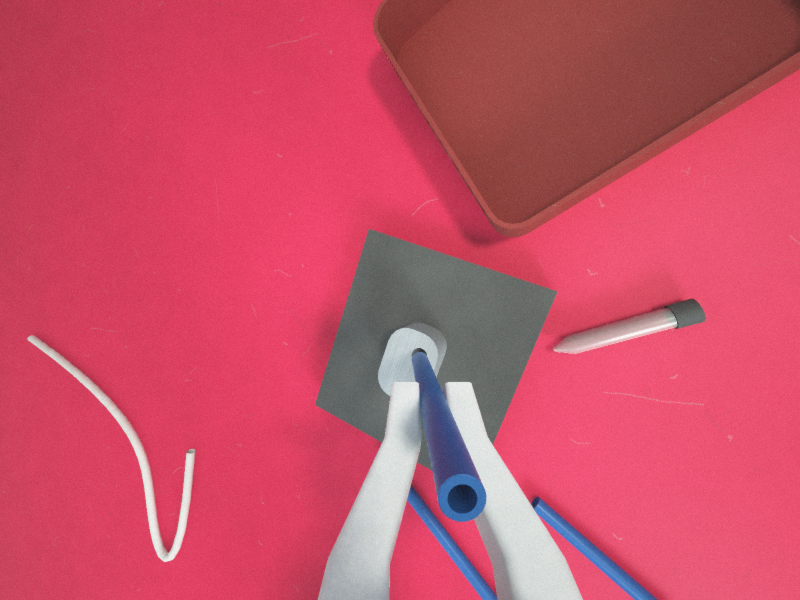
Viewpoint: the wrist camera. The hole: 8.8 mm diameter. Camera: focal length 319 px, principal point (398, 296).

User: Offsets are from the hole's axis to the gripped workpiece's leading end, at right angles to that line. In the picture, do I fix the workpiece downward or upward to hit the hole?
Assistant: Fix it downward in the picture.

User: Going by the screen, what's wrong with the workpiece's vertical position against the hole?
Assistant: It's high

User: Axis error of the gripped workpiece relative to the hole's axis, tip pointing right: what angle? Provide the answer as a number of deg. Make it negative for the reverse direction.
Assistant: -20

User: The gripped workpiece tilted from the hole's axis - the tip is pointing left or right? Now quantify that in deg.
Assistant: Left, 20°

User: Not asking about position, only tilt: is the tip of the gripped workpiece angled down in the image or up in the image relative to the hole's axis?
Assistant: Down

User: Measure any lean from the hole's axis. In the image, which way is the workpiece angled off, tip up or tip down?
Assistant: Tip down
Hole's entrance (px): (419, 356)
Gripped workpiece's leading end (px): (419, 360)
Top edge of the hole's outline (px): (419, 348)
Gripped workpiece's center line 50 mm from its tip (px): (429, 392)
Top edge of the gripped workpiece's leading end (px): (419, 351)
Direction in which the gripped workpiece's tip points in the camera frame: [0.00, -0.02, 1.00]
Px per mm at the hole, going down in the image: 1.8
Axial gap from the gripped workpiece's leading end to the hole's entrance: 12.2 mm
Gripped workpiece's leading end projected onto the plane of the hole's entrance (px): (426, 354)
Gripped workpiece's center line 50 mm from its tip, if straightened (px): (380, 393)
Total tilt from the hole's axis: 20°
